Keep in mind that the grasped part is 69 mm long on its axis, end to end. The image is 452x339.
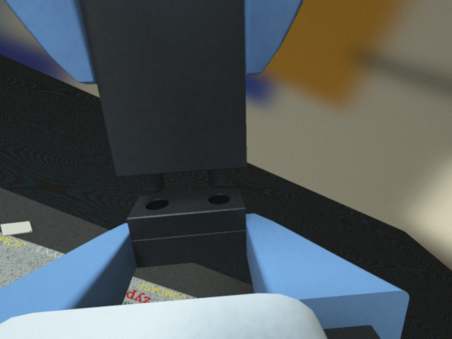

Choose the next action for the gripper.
It's lined up and straight, so slide it straight in.
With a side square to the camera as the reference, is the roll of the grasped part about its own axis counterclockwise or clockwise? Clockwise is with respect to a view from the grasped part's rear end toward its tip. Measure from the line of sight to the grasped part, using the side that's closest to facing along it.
clockwise
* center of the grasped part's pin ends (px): (187,186)
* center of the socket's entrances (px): (188,201)
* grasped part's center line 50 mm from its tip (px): (172,53)
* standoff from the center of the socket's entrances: 7.3 mm
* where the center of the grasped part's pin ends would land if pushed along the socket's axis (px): (188,201)
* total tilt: 0 deg
